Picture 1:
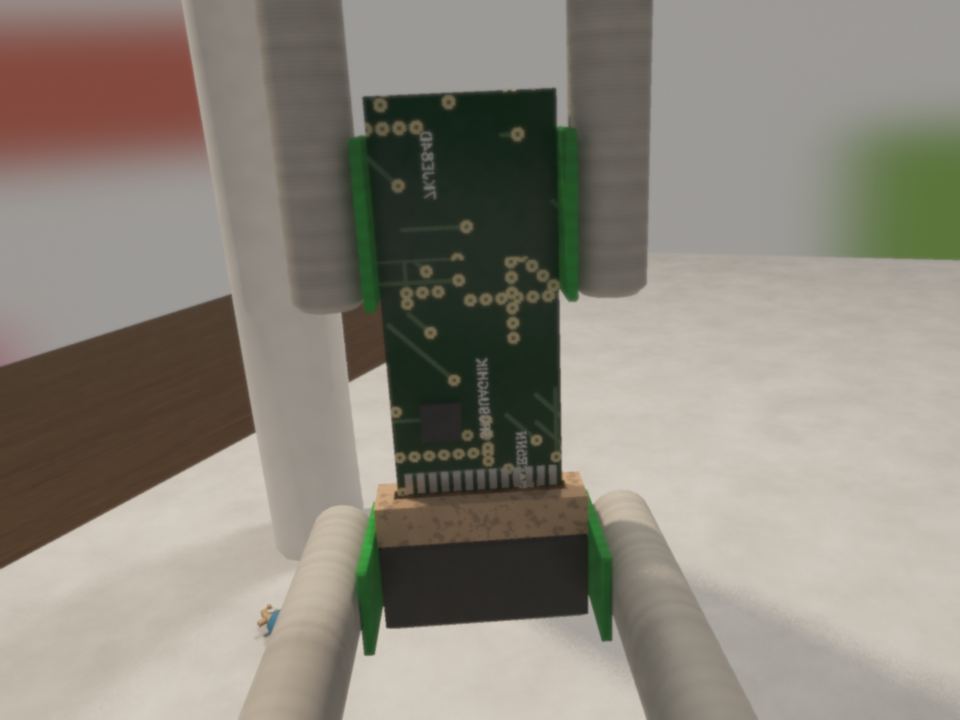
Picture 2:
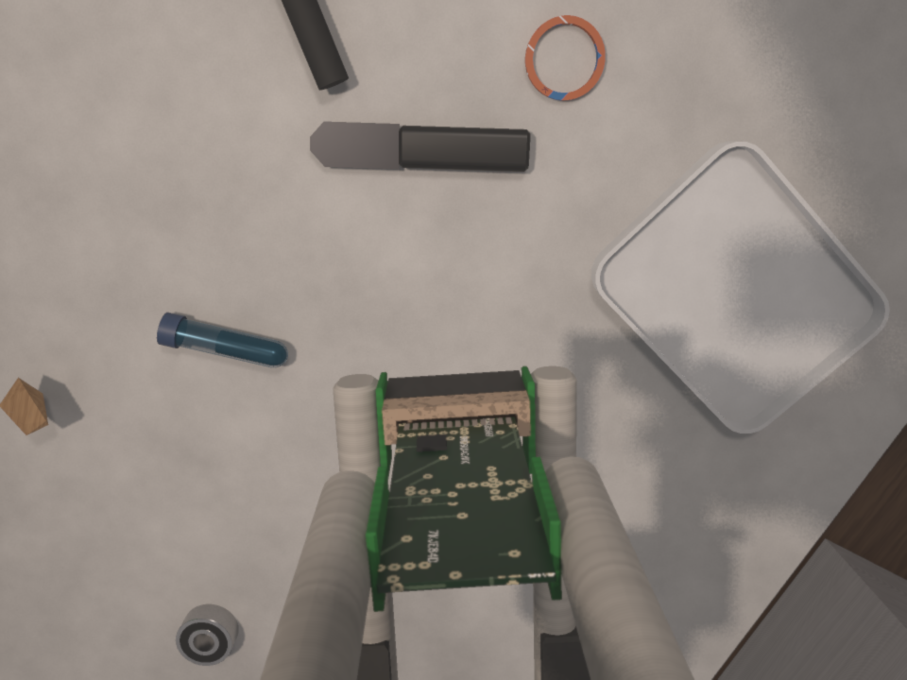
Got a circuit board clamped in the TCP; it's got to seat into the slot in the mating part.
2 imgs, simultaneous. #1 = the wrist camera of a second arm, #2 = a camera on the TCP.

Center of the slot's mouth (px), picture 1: (480, 489)
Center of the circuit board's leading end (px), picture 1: (480, 489)
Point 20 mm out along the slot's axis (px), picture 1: (474, 378)
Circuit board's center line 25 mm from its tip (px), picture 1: (472, 347)
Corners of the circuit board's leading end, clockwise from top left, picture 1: (398, 492), (561, 481), (562, 485), (397, 496)
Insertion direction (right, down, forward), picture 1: [0.04, 0.95, 0.31]
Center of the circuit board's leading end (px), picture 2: (456, 423)
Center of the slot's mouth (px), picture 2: (456, 423)
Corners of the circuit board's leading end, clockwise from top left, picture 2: (398, 423), (514, 416), (514, 422), (399, 429)
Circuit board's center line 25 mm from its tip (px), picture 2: (459, 470)
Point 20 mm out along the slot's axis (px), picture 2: (459, 459)
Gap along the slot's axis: 0 mm
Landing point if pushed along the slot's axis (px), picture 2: (456, 423)
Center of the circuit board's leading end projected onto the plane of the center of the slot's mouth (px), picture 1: (480, 489)
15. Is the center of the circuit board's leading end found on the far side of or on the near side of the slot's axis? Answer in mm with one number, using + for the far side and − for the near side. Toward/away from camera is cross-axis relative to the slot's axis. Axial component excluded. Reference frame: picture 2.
0
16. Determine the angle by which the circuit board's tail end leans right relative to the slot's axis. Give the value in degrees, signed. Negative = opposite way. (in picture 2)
0
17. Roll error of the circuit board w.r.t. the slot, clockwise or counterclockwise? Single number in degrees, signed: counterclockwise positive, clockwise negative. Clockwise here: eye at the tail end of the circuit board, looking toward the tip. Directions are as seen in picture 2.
0
